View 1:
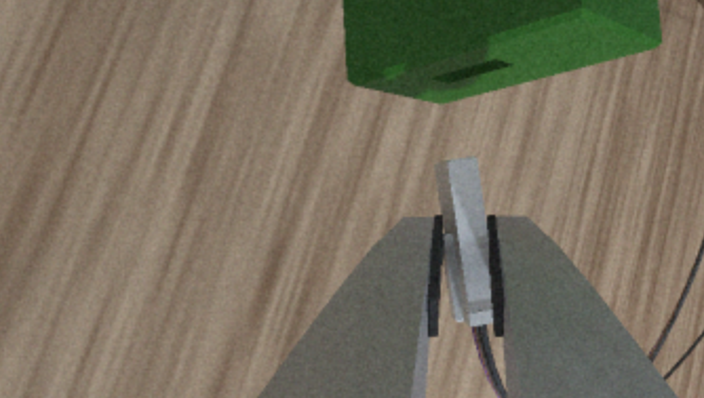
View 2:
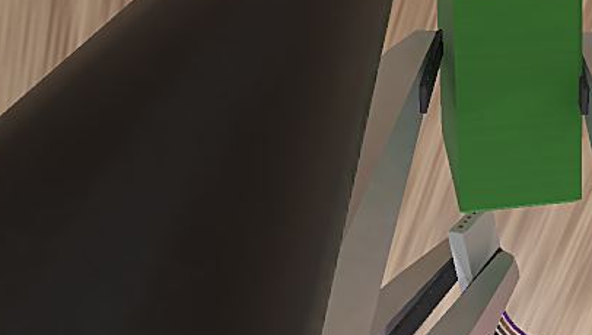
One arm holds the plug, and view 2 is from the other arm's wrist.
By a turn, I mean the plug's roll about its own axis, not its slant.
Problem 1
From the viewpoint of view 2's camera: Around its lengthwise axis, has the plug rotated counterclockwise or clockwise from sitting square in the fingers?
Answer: counterclockwise
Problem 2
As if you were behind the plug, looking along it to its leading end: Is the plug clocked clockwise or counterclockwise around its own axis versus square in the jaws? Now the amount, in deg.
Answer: clockwise, 11 degrees
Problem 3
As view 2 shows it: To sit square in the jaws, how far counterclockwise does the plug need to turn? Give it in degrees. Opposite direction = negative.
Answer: -11
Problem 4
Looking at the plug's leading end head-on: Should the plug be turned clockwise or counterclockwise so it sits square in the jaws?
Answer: clockwise
